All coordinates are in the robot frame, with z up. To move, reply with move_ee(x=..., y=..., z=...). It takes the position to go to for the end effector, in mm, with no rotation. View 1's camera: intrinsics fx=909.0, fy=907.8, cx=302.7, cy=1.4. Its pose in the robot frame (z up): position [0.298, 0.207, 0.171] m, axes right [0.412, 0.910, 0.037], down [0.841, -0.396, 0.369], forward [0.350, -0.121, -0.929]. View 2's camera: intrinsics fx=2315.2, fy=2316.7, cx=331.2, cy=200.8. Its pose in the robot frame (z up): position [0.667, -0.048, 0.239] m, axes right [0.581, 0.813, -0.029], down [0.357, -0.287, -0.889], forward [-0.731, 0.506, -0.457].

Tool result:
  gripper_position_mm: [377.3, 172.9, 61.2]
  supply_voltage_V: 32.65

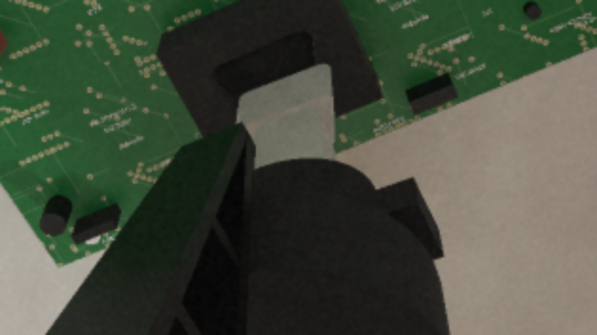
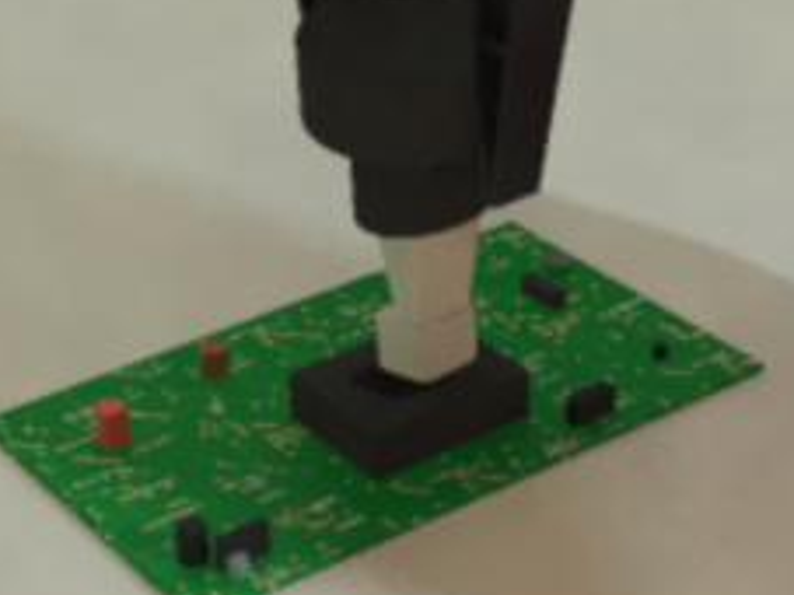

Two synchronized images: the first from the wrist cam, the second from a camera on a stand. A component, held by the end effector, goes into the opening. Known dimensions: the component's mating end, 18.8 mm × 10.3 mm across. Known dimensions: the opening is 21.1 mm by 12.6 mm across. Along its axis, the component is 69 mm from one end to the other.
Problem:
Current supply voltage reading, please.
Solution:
32.65 V
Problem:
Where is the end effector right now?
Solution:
[377.3, 172.9, 61.2]
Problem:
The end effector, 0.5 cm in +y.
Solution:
move_ee(x=377.3, y=177.9, z=61.2)
